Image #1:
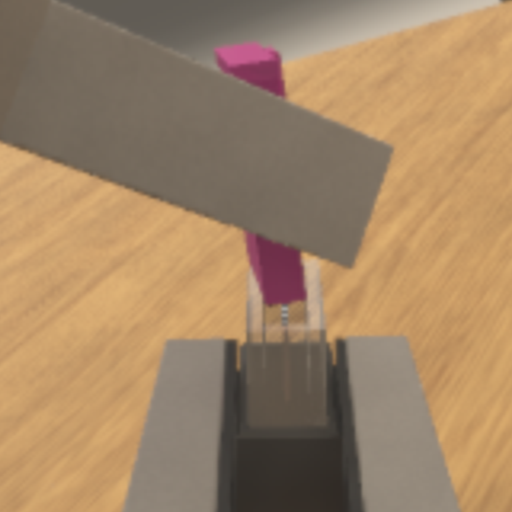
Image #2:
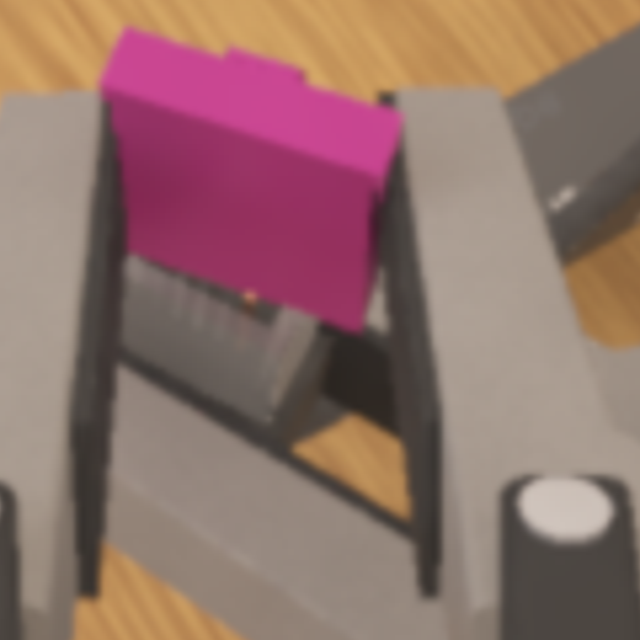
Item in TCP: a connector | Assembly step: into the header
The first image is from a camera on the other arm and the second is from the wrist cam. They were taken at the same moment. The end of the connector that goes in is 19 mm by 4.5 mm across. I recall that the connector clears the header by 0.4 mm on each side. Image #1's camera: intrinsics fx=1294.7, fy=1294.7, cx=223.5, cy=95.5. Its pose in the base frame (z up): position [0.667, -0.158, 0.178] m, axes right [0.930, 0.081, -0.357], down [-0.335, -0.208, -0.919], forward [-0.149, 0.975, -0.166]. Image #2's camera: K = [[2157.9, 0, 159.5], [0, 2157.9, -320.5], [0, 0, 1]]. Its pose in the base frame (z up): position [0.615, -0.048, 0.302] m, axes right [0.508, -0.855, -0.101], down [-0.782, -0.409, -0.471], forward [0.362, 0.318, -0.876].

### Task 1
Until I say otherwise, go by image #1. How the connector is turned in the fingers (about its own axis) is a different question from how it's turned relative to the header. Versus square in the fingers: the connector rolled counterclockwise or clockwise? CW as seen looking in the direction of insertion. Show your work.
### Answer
Across its leading end, its midline runs from (256, 283) to (296, 277)
Square in the fingers, that would run from (258, 285) to (293, 275)
So it's rolled about 21° clockwise
Answer: Clockwise
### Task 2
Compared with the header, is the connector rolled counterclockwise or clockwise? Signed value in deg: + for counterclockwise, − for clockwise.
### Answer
7
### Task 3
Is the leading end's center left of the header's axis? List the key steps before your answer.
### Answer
Leading end at (276, 280), header at (284, 293)
Gap along the axis ≈ 4.1 mm
Pushed straight in, it lands at (277, 314)
Its miss has a component of 7.9 px left
Scale that way ≈ 8.64 px/mm
Offset = 7.9 / 8.64 = 0.9 mm
Answer: Yes
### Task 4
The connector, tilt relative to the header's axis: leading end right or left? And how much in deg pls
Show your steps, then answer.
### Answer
Leading end at (276, 280)
20 mm back along its center line: (251, 106)
If it were straight, that would be at (271, 107)
The difference has a component of 20.7 px left
At about 9.1 px/mm, that's 20.7 / 9.1 = 2.3 mm
Its tail end leans asin(2.3 / 20) = 7° that way, so its leading end points right
Answer: Right, 7°
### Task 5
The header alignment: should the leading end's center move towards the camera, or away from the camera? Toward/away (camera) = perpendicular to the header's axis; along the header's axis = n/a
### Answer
Away
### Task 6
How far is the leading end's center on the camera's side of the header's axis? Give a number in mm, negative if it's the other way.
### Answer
6.9
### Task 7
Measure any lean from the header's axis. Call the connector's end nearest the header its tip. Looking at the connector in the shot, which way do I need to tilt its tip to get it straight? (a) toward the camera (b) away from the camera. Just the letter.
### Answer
b
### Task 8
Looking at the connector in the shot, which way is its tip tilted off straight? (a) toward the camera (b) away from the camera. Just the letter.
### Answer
a
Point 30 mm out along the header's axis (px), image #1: (278, 43)
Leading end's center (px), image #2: (252, 267)
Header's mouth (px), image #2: (175, 245)
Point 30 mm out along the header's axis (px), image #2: (208, 25)
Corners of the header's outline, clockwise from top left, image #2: (85, 165), (300, 276), (271, 329), (52, 214)
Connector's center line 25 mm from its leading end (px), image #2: (249, 105)
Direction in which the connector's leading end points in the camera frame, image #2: [0.04, 0.65, 0.76]
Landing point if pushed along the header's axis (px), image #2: (247, 294)
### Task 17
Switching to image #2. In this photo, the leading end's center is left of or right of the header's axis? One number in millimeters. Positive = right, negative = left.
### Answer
6.3
